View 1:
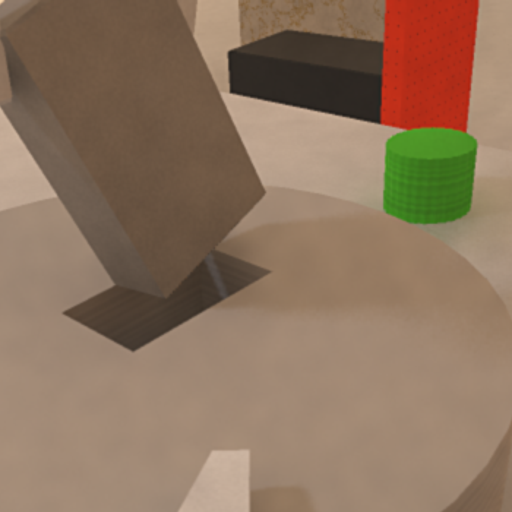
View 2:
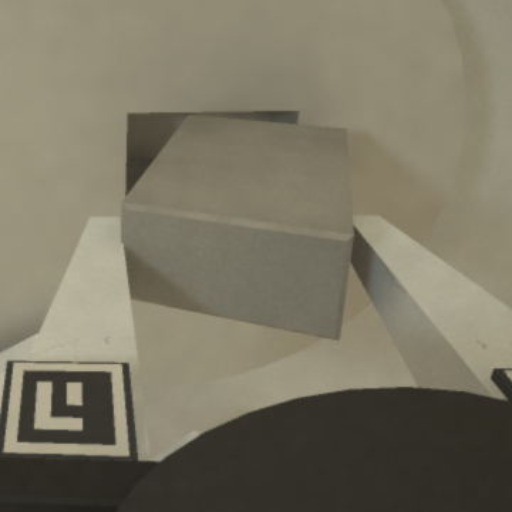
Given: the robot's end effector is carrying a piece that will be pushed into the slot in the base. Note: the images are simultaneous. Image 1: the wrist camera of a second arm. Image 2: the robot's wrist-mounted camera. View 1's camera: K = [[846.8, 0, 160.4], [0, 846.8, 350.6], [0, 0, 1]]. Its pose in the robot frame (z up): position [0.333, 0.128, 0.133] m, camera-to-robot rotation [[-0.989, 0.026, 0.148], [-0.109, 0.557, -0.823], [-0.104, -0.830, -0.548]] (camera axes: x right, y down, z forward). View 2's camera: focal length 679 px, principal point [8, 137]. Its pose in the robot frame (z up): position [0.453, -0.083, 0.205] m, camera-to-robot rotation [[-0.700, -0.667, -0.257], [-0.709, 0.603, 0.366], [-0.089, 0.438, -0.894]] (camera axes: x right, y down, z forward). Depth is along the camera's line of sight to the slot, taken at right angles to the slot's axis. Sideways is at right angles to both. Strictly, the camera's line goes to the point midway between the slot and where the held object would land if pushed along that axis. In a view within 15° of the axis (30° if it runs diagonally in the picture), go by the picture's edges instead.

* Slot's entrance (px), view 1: [168, 292]
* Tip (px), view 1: [191, 241]
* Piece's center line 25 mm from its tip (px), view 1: [146, 159]
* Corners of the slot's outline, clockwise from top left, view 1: [61, 313], [197, 242], [272, 271], [133, 352]
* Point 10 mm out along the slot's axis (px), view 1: [164, 255]
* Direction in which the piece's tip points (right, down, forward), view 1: [0.44, 0.69, 0.58]
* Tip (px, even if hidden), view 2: [261, 156]
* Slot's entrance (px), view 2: [208, 155]
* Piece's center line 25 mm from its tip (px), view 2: [251, 188]
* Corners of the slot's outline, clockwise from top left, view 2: [127, 113], [299, 110], [287, 196], [125, 196]
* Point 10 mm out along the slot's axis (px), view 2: [215, 172]
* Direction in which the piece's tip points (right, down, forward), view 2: [0.42, -0.27, 0.87]
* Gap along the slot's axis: 8 mm
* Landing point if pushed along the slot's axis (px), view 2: [254, 143]
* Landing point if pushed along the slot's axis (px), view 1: [194, 268]

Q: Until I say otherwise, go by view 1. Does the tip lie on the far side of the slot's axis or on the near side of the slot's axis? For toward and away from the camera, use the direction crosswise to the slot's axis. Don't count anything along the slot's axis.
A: Far side

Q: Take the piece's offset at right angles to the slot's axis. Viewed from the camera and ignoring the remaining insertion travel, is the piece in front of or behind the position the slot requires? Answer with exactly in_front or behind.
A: behind

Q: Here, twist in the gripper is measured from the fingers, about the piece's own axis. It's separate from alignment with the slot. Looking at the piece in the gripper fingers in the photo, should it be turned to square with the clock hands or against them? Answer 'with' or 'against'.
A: against

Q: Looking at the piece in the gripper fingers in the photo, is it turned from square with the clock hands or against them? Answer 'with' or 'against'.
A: with

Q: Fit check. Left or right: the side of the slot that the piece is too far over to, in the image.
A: Right

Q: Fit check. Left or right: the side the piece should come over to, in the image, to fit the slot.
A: Left

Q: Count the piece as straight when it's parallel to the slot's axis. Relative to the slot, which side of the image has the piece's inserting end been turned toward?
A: Right

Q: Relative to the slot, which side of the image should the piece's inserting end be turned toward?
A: Left

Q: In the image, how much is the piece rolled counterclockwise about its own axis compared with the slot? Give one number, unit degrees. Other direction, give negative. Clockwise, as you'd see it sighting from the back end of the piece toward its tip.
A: 1

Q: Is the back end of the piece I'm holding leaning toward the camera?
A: Yes.

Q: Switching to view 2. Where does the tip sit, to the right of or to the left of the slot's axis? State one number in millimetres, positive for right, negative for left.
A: 12
